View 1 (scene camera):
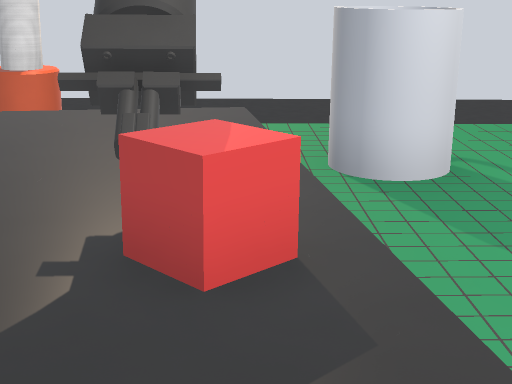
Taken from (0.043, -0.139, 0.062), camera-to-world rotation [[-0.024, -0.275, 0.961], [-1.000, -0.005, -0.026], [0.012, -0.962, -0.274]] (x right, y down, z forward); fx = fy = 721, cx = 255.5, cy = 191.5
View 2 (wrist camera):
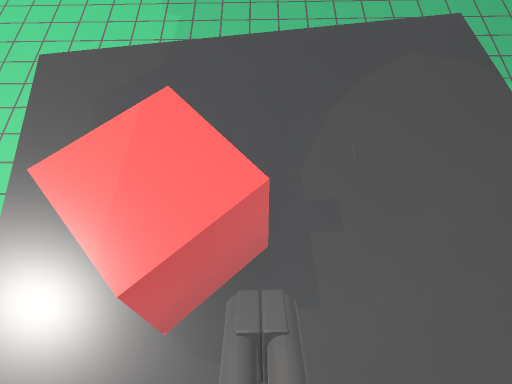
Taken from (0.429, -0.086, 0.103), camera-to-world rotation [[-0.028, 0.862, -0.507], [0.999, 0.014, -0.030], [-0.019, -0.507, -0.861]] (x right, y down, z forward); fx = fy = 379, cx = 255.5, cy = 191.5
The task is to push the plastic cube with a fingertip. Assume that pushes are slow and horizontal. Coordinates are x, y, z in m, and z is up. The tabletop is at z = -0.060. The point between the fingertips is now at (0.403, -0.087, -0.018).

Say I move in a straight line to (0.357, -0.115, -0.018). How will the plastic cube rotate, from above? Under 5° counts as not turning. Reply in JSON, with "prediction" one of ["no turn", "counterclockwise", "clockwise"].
{"prediction": "counterclockwise"}

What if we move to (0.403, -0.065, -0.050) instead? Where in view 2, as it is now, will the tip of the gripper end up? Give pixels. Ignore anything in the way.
(321, 335)

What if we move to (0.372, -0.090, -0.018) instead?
(254, 226)

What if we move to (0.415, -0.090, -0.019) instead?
(251, 357)
